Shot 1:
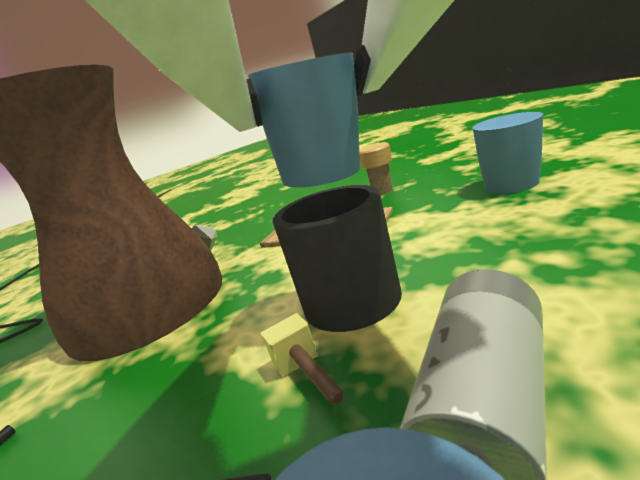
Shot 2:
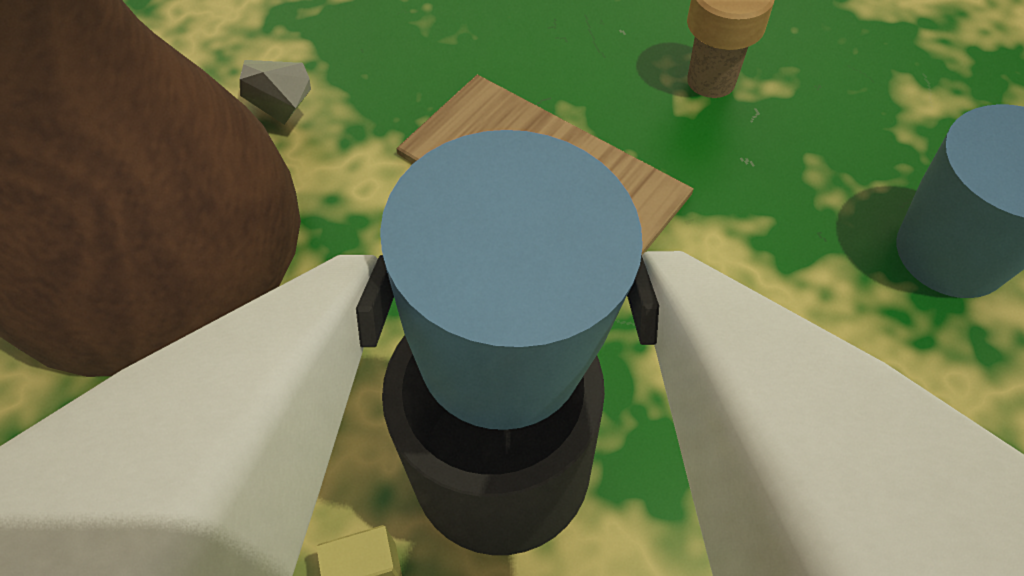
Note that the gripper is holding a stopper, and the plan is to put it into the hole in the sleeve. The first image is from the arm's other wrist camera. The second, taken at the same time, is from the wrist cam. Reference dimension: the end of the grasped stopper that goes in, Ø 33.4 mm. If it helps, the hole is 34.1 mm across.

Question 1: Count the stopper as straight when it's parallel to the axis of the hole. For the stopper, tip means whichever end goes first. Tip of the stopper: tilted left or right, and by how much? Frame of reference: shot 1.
Left by 5°
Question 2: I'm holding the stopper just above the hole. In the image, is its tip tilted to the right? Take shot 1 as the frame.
No
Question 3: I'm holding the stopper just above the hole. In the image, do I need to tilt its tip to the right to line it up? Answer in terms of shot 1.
Yes
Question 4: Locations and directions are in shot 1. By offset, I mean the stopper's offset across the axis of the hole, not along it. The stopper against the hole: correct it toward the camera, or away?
toward the camera
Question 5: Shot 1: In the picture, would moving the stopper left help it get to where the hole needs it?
Yes
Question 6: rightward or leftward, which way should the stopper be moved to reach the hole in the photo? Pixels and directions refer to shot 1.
leftward
